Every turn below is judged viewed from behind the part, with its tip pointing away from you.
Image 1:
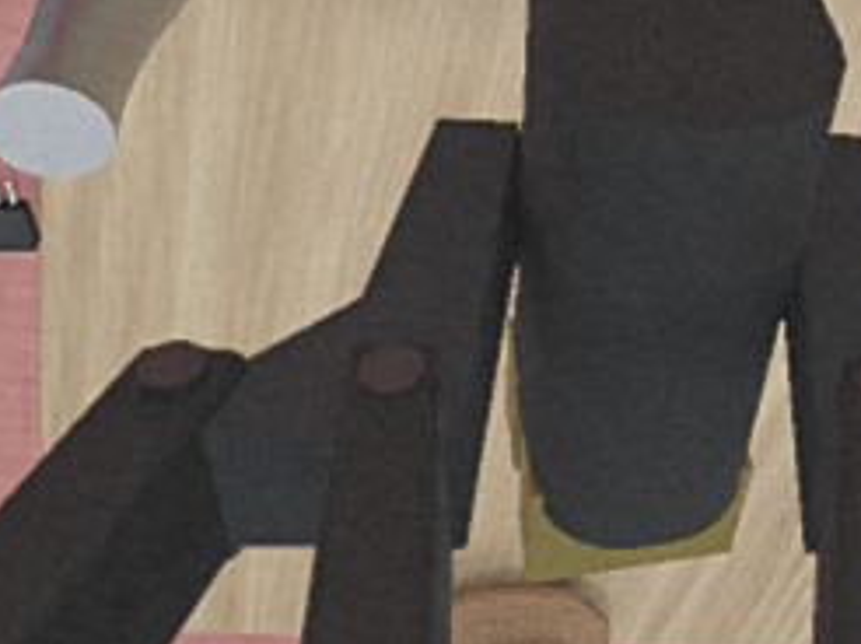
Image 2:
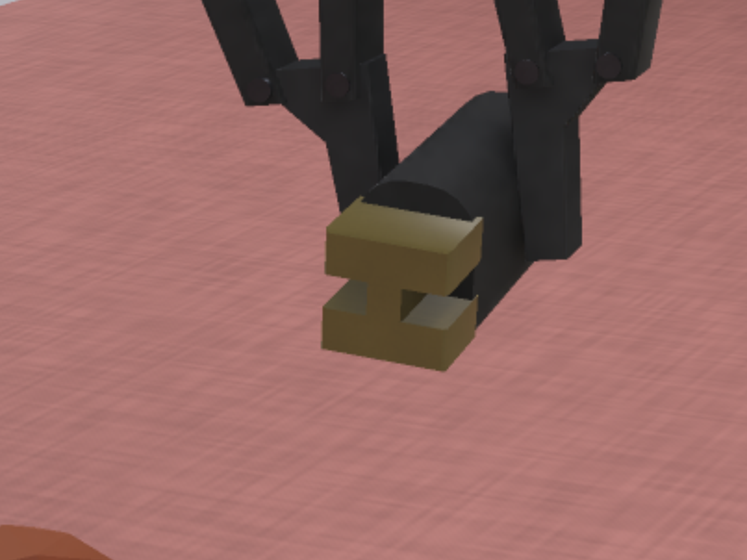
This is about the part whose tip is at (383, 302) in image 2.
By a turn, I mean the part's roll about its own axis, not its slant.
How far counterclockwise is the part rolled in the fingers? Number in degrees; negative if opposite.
+12
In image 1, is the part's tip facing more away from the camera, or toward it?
Away
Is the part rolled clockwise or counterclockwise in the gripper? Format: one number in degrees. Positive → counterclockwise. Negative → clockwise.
+12
